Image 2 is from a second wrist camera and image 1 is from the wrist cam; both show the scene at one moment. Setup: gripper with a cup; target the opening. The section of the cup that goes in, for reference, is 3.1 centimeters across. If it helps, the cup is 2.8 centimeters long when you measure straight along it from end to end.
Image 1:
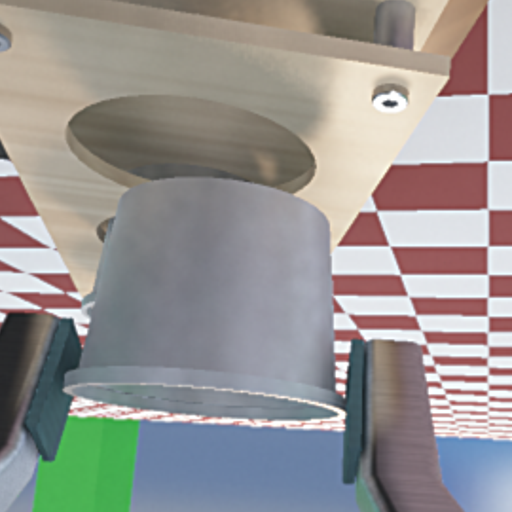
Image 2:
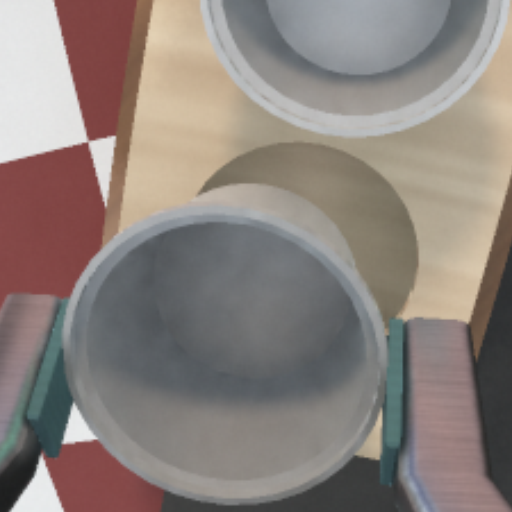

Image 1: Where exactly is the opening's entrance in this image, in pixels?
(193, 158)

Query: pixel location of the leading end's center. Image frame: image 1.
(225, 220)

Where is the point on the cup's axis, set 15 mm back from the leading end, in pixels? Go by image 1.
(215, 319)

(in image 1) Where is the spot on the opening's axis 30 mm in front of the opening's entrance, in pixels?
(172, 352)

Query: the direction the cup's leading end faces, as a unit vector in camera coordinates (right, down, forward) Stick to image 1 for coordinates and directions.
[0.07, -0.98, 0.17]

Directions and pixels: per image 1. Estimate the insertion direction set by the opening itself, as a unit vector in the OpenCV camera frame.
[0.07, -0.98, 0.17]

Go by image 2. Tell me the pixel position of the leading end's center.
(251, 286)

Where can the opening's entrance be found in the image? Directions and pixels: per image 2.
(297, 259)

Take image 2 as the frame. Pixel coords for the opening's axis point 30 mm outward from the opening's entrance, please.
(277, 336)

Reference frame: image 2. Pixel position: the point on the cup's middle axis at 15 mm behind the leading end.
(236, 325)

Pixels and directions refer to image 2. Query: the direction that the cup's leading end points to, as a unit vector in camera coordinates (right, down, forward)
[0.05, -0.41, 0.91]

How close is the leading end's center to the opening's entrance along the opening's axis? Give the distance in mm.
10 mm

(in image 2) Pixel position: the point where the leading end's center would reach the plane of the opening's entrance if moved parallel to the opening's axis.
(259, 264)

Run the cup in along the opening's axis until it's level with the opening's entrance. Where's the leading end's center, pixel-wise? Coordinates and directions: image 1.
(231, 158)

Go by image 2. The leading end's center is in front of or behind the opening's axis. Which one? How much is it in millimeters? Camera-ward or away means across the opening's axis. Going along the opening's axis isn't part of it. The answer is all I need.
behind, 3 mm

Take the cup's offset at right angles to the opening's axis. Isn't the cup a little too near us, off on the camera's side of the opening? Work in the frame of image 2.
No

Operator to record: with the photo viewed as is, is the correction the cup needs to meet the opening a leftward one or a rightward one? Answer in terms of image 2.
Rightward

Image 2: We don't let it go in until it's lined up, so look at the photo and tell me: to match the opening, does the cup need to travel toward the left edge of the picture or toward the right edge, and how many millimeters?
Toward the right edge, 5 mm

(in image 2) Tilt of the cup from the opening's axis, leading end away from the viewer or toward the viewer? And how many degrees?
0°

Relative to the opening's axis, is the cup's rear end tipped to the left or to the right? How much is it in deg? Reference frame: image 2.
0°
